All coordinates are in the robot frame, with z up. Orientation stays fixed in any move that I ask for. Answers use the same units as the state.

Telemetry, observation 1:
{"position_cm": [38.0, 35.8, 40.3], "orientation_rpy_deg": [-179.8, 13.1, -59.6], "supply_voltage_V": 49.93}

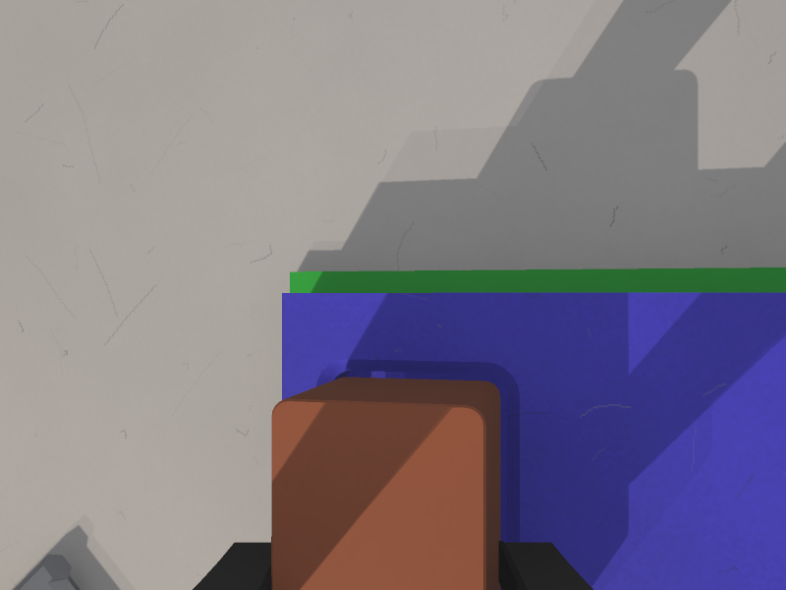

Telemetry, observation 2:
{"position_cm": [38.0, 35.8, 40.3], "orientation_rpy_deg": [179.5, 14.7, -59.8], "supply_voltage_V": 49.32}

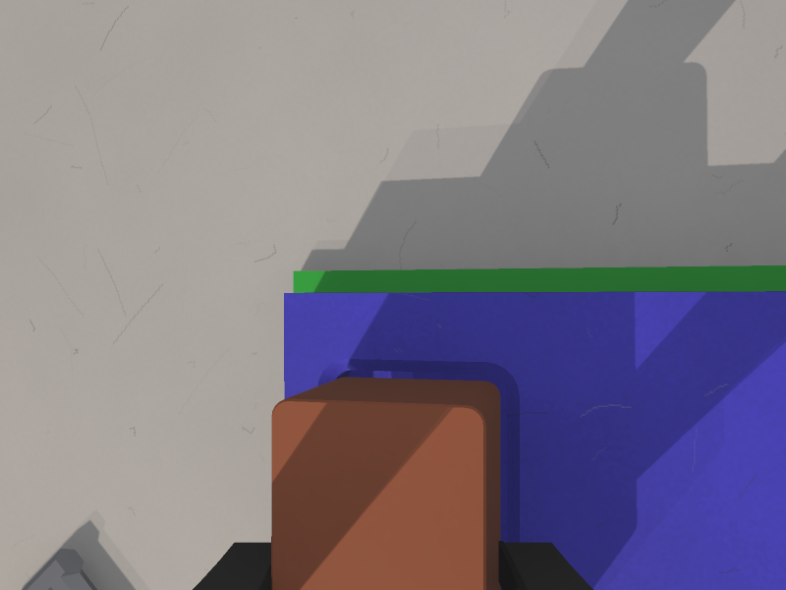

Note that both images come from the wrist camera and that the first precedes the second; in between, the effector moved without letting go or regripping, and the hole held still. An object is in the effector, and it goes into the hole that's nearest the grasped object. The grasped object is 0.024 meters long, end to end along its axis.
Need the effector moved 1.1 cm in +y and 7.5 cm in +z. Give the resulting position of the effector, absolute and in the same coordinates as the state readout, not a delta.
[38.0, 36.9, 47.8]
